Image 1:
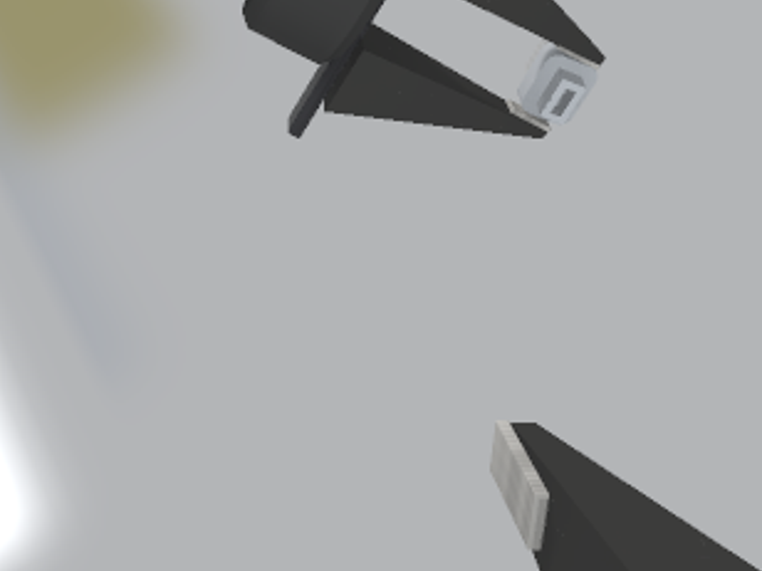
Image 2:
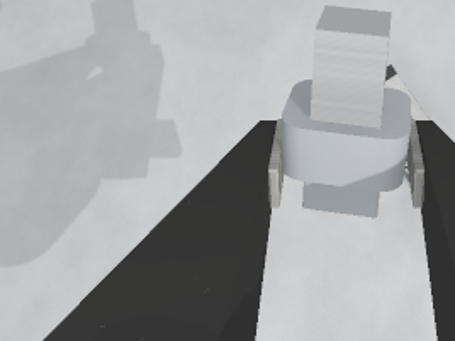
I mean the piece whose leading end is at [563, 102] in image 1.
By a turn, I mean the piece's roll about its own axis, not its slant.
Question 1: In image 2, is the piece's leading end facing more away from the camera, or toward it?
away
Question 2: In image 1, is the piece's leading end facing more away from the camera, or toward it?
toward
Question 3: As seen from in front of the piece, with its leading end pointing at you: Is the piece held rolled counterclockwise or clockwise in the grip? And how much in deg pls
counterclockwise, 7 degrees
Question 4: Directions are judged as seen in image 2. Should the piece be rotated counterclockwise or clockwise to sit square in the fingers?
counterclockwise
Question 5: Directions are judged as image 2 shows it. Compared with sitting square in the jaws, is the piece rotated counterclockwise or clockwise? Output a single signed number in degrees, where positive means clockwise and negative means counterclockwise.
+7
